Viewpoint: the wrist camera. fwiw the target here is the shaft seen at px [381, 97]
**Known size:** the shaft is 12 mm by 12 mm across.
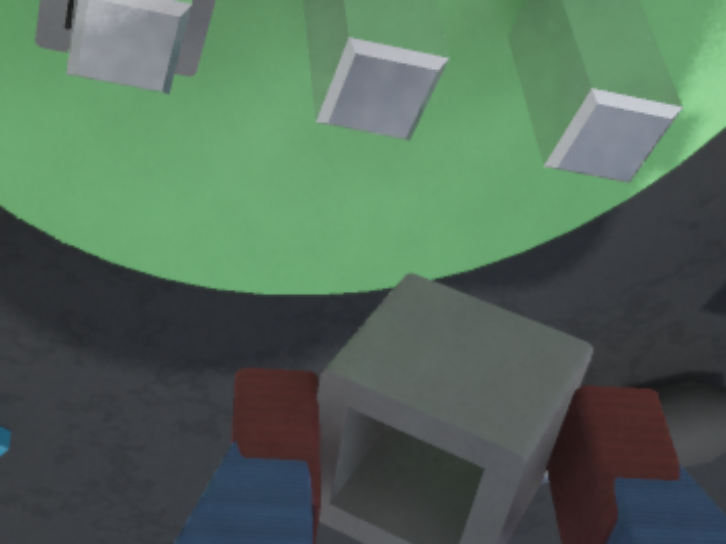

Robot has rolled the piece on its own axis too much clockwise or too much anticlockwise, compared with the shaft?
anticlockwise
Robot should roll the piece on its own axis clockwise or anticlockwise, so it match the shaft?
clockwise
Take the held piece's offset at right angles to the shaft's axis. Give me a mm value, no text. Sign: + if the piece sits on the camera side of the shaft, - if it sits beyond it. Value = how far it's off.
-11.1
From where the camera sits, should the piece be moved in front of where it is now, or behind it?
in front
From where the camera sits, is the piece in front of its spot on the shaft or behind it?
behind
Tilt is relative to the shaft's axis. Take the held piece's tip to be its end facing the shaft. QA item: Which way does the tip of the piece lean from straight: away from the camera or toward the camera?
The tip leans 20° away from the camera.
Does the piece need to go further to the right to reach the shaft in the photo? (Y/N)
N
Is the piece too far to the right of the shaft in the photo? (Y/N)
Y
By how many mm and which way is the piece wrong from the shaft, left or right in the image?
4.7 mm right
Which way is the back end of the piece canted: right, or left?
It's canted left.
